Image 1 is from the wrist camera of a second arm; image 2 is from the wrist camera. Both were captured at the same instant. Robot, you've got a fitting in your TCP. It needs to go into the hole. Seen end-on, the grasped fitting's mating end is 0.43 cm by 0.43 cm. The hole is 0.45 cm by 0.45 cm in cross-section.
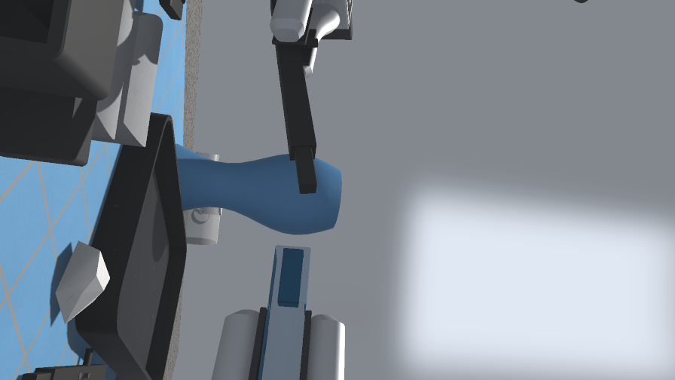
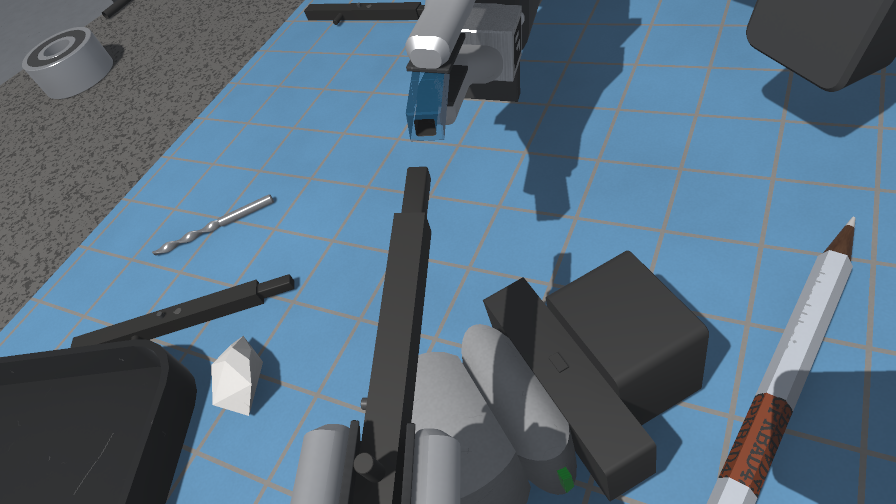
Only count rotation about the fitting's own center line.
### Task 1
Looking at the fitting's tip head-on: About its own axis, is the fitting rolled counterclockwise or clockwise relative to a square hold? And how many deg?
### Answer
13 degrees clockwise

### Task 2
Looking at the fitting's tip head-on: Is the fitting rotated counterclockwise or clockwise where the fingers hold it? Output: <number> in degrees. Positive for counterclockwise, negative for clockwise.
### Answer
-13

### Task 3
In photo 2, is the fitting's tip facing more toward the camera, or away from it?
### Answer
away

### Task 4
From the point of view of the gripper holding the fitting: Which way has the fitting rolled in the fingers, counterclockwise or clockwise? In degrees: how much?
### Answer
13 degrees counterclockwise
